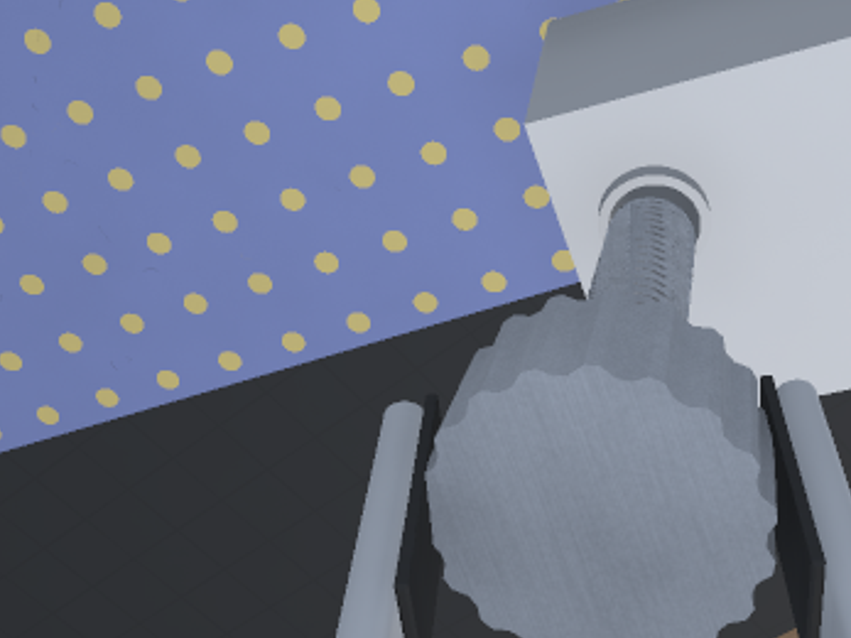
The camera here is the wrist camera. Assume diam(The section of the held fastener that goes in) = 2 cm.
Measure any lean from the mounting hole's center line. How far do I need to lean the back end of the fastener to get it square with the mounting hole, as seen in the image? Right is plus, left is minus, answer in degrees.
6°
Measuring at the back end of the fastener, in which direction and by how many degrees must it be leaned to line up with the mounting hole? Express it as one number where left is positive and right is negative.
-6°
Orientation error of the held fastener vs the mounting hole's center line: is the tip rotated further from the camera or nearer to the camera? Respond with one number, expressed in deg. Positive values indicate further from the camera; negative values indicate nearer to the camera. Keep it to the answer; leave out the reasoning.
6
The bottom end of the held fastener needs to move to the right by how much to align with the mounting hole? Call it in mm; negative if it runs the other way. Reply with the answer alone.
0.8
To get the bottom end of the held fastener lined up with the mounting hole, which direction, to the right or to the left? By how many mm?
0.8 mm right
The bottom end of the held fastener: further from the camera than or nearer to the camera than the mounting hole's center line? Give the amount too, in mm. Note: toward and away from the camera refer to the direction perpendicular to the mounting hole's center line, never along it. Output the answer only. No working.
0.8 mm further
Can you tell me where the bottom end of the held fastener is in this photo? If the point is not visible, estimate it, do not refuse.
(651, 236)
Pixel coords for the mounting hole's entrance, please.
(654, 225)
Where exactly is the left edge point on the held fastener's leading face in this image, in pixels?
(611, 236)
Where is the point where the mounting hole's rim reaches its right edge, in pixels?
(700, 223)
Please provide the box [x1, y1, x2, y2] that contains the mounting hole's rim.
[608, 184, 700, 265]
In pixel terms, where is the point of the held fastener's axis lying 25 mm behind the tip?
(641, 289)
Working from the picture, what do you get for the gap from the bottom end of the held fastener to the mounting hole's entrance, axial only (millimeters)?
3.2
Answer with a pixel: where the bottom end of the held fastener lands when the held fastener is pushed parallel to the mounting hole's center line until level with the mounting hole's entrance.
(651, 229)
